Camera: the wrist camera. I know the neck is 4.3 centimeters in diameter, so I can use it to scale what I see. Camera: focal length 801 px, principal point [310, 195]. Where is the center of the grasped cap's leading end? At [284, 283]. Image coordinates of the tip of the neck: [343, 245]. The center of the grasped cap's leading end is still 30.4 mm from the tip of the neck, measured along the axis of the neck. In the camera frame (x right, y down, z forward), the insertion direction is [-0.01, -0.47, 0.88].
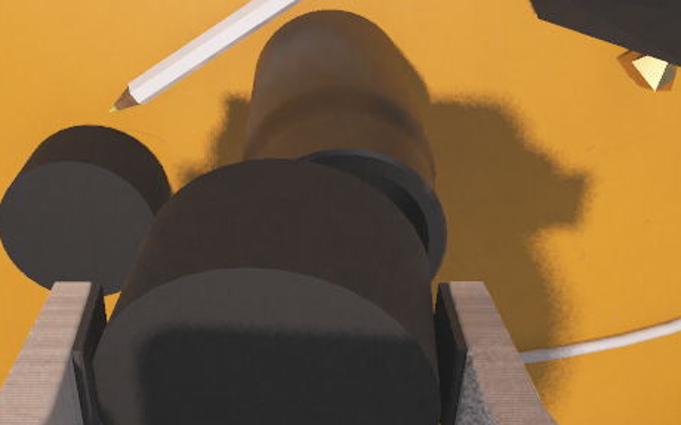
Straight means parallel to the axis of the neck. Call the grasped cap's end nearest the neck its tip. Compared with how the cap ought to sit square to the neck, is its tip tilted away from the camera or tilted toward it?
Toward it
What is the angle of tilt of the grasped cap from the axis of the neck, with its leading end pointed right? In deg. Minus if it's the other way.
+5
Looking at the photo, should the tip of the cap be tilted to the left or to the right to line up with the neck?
To the left.
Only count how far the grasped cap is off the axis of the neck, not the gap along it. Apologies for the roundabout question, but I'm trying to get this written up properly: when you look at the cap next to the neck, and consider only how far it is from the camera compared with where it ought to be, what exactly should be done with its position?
Move it farther from the camera
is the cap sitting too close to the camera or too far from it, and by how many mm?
too close to the camera, 11.6 mm
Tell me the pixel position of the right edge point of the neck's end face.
[443, 241]
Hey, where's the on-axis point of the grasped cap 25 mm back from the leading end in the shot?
[266, 395]
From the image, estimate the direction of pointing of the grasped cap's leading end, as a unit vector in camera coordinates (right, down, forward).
[0.08, -0.53, 0.84]
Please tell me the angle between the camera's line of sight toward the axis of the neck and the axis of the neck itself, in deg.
32°
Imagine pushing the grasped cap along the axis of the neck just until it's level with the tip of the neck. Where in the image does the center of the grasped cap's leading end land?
[287, 197]
